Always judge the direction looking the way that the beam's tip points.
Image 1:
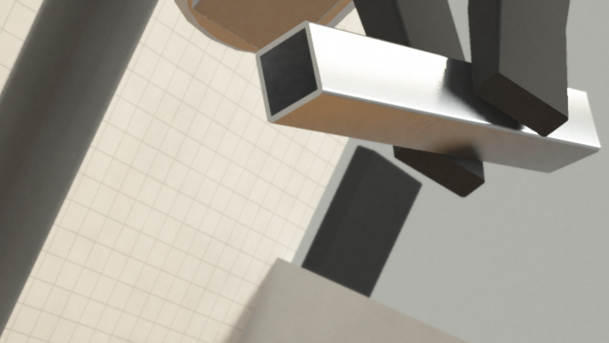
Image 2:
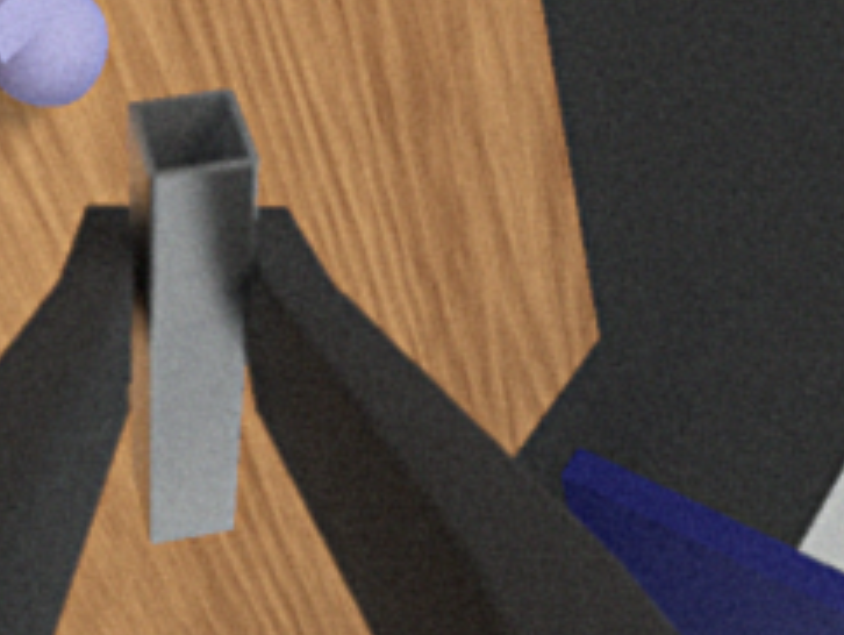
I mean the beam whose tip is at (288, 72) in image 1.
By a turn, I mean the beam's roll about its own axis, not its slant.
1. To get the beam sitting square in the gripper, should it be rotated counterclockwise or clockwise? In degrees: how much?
11° clockwise
